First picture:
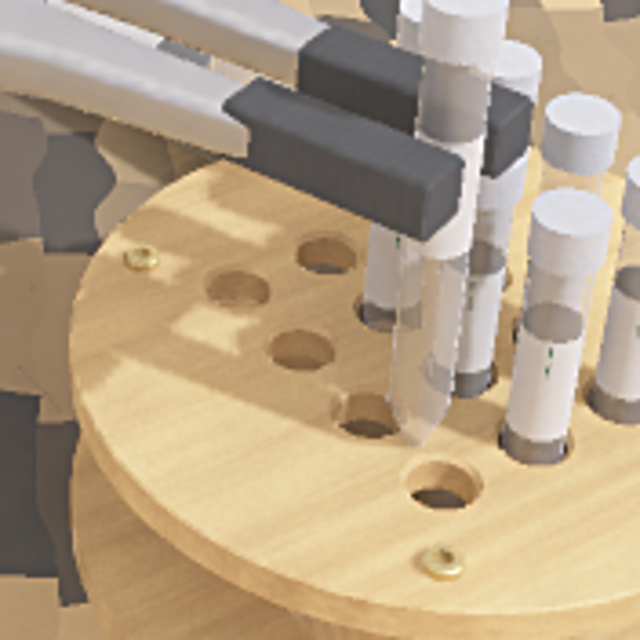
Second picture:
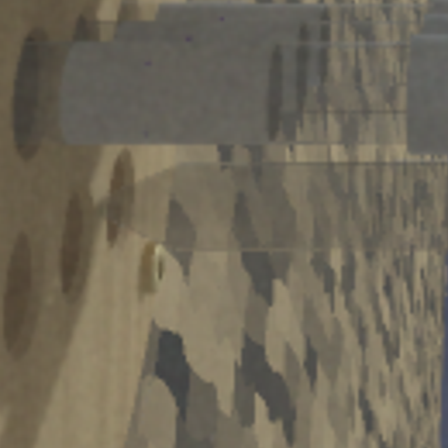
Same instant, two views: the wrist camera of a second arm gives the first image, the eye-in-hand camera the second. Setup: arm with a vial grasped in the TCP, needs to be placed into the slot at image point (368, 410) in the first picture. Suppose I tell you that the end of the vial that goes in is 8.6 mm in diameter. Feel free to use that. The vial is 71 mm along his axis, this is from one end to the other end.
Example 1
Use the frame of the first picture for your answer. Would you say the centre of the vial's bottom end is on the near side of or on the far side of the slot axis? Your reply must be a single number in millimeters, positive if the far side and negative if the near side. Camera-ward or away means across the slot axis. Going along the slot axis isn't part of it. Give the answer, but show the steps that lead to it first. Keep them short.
The first picture: tip at (413, 443), slot at (368, 410)
The second picture: tip at (103, 207), slot at (77, 241)
Let g be the gap along the axis, d the offset away from the first picture's camera, and s the offset to the right in the first picture
s ≈ 6.8 mm
In the first picture it looks -3.7 mm out along the axis: 0.75 g + 0.66 d - 0.01 s = -3.7
In the second picture it looks 2.2 mm out along the axis: 0.97 g - 0.22 d + 0.12 s = 2.2
Solving: g = 0.1 mm, d = -5.7 mm
Answer: -5.7
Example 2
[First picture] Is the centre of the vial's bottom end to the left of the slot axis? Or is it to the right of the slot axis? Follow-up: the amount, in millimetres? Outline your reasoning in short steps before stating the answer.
Tip at (413, 443), slot at (368, 410)
Gap along the axis ≈ 0.2 mm
Pushed straight in, it lands at (413, 444)
Its miss has a component of 48.5 px right
Scale that way ≈ 7.08 px/mm
Offset = 48.5 / 7.08 = 6.9 mm
Answer: 6.9 mm right
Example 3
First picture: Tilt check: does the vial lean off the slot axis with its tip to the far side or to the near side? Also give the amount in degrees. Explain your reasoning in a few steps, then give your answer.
If it were straight, the vial would be seen about 48° from end-on
It's seen about 49° from end-on
Its rear end leans 49 - 48 = 1° to the far side, so its tip points to the near side
Answer: 1 degree to the near side
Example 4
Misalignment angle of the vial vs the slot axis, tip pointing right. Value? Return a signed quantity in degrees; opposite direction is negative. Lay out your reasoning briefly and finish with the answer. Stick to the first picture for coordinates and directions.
Tip at (413, 443)
50 mm back along its center line: (448, 143)
If it were straight, that would be at (450, 149)
The difference has a component of 2.2 px left
At about 7.96 px/mm, that's 2.2 / 7.96 = 0.3 mm
Its rear end leans asin(0.3 / 50) = 0° that way
Answer: 0
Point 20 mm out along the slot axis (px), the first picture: (380, 301)
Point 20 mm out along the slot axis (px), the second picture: (285, 242)
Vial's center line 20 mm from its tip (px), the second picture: (300, 205)
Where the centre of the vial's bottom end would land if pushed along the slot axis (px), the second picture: (102, 207)
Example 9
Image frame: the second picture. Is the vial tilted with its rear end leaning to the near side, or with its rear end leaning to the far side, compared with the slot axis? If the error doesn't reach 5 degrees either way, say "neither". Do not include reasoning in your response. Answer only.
neither
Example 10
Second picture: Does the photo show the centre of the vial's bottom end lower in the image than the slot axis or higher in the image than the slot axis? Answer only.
Higher
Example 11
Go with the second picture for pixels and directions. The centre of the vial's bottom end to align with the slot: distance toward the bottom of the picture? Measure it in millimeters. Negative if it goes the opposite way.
3.2
